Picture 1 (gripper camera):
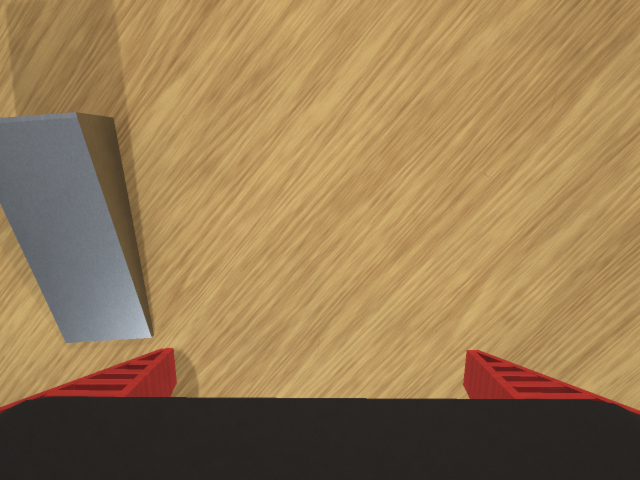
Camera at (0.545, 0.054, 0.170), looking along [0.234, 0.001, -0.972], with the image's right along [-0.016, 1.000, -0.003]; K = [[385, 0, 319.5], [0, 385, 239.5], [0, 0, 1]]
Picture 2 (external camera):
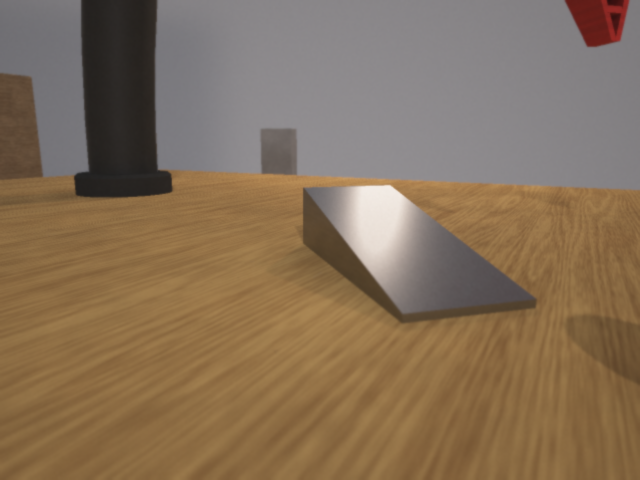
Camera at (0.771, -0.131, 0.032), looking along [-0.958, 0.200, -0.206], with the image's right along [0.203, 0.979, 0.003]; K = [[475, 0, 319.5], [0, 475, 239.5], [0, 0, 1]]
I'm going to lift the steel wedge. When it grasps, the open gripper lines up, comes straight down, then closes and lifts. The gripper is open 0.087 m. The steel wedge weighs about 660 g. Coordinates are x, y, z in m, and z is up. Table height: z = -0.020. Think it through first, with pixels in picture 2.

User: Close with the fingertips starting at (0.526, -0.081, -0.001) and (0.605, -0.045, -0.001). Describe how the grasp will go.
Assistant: Open fingertips: (316, 204) and (449, 228)
Their height above the table: 0.019 m
Way in: clear.
The fingers overlap it by 0.010 m from their tips.
They meet a corner or a slope.
That's too steep for friction to hold.
Answer: It slips out of the fingers as they lift.
